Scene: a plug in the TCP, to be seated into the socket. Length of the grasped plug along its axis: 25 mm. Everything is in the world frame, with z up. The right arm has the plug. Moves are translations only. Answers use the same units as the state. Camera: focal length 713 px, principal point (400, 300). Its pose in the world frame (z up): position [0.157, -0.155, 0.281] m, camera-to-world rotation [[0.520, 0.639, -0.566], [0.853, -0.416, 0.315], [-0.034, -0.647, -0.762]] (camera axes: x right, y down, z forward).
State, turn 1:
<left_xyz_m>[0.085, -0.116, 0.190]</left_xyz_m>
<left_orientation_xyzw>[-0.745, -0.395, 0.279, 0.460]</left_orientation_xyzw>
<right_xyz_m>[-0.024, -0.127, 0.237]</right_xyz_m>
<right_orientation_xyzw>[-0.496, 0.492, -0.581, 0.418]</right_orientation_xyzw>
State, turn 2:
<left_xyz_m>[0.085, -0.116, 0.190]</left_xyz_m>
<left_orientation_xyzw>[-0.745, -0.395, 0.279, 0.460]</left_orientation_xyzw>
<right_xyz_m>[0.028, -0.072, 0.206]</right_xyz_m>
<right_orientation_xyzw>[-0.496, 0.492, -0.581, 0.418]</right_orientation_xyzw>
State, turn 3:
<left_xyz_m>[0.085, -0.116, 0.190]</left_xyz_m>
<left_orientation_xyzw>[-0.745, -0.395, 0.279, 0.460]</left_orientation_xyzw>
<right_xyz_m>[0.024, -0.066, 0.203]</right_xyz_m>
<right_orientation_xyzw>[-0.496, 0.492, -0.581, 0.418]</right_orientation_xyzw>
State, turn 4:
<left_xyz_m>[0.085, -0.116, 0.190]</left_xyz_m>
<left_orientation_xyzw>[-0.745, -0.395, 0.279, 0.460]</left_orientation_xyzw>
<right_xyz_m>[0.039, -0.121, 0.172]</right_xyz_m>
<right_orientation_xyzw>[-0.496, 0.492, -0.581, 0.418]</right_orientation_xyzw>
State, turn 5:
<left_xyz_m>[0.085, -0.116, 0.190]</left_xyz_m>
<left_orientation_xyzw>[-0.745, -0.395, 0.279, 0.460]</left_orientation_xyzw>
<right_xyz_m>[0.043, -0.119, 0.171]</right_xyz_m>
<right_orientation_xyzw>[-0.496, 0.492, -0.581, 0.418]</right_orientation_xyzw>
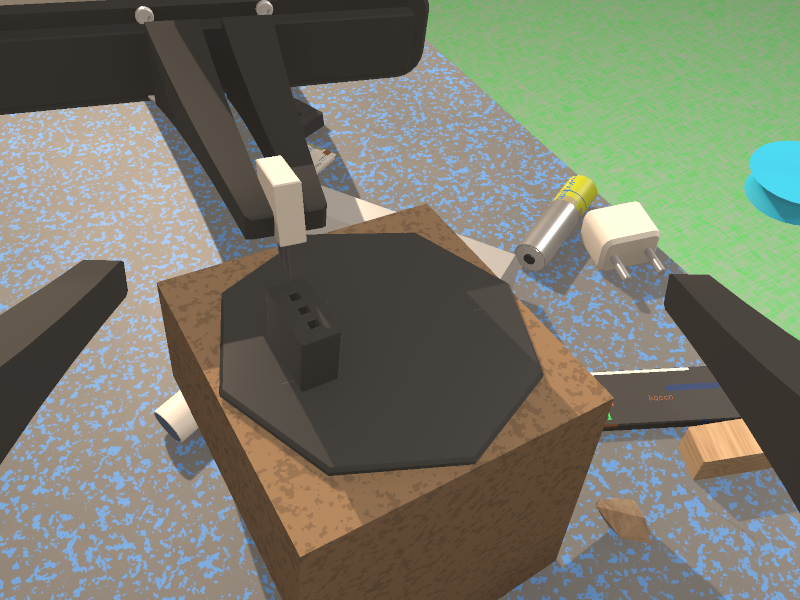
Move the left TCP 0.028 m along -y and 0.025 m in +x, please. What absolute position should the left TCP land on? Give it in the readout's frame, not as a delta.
[0.110, -0.144, 0.190]

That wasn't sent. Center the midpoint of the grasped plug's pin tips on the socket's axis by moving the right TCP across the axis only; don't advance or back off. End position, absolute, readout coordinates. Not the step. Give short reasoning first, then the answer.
Now at [0.043, -0.119, 0.171]
Move by [0.008, 0.000, 0.000]
x: 0.043 + 0.008 = 0.051
y: -0.119 + 0.000 = -0.119
z: 0.171 + 0.000 = 0.171
Final answer: [0.051, -0.119, 0.171]
